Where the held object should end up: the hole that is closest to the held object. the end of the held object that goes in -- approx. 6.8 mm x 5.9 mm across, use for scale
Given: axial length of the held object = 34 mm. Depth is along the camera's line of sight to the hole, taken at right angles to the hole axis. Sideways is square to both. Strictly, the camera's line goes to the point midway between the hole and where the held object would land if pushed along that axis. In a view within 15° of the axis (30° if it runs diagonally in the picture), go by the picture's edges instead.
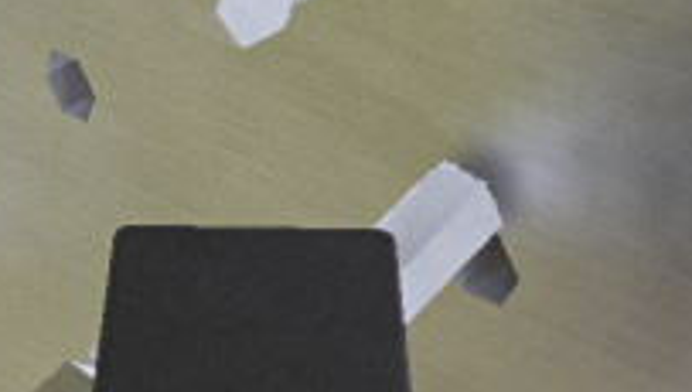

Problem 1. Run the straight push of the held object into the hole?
Not yet. Swing the held object's tail end 11° toward the top of the picture and 9° toward the viewer, pivoting on its leading end. Twist it 16° anticlockwise, as seen from its tail end. Shift the held object 0.0045 m toward the bottom of the picture and 0.0039 m away from the viewer. Then slide it straight in.
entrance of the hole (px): [480, 263]
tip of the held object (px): [467, 195]
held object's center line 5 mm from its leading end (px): [423, 240]
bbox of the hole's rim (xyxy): [444, 220, 517, 305]
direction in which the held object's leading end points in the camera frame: [0.66, -0.60, 0.45]
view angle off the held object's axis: 59°

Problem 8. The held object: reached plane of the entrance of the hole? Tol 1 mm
yes
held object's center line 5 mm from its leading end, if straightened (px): [420, 226]
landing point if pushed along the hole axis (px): [475, 190]
